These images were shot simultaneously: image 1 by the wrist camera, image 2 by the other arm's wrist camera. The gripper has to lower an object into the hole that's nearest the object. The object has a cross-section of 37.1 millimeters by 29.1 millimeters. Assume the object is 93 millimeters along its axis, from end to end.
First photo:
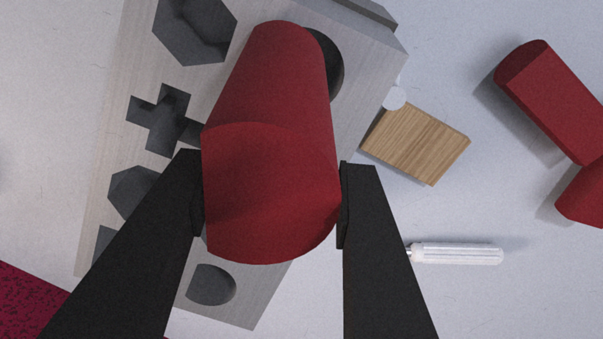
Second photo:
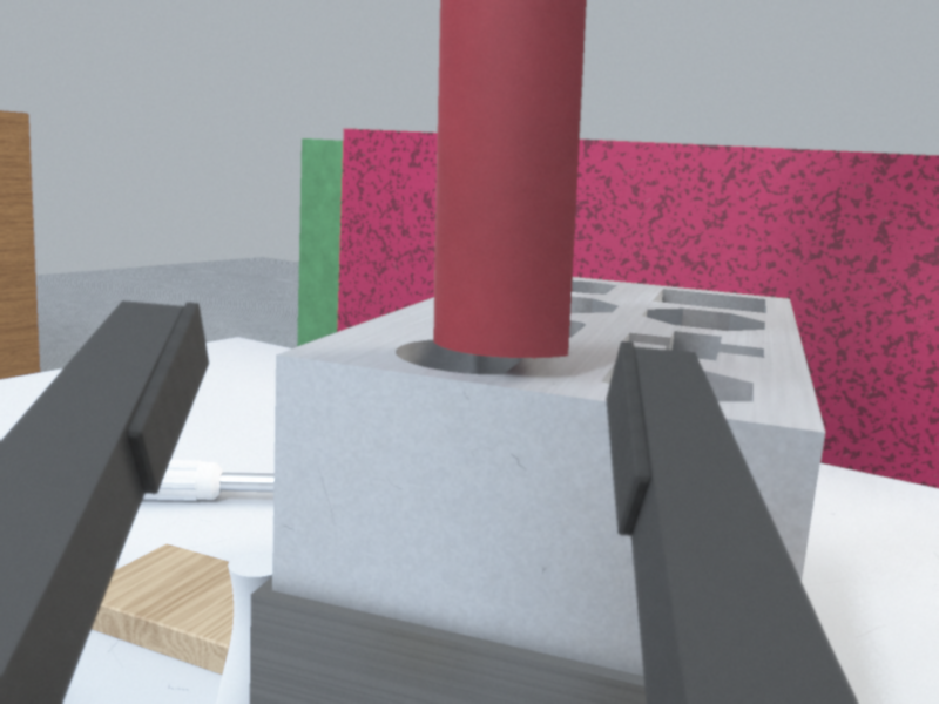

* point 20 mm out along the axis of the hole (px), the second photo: (481, 269)
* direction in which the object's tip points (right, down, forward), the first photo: [0.00, -0.52, 0.85]
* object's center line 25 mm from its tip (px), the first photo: (275, 88)
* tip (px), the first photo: (279, 67)
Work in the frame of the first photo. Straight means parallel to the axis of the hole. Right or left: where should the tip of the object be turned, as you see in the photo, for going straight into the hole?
right
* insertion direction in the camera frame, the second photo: [-0.06, 0.98, 0.21]
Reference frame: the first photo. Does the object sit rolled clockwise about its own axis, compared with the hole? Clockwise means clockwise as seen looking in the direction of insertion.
no
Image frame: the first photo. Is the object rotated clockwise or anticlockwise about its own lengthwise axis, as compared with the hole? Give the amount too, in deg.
19° anticlockwise
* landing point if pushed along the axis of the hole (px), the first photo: (280, 64)
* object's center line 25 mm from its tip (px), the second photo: (518, 231)
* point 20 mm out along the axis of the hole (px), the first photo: (297, 88)
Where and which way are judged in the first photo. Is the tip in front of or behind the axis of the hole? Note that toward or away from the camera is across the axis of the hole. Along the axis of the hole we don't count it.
in front
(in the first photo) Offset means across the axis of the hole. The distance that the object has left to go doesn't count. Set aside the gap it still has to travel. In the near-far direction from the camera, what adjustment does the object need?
Move it farther from the camera.
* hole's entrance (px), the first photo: (300, 72)
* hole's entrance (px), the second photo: (475, 355)
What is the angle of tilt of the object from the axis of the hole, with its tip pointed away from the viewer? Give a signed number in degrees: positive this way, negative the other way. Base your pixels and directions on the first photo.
-1
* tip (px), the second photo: (514, 341)
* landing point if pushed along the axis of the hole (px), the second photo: (512, 360)
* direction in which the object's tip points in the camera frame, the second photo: [-0.03, 0.98, 0.20]
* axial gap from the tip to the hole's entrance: 4 mm
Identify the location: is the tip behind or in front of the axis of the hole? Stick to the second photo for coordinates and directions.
in front
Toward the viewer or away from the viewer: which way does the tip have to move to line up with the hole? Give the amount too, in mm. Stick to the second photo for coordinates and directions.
2 mm away
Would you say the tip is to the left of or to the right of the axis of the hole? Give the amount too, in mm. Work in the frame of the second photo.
9 mm right
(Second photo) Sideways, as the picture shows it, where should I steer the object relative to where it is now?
Further left
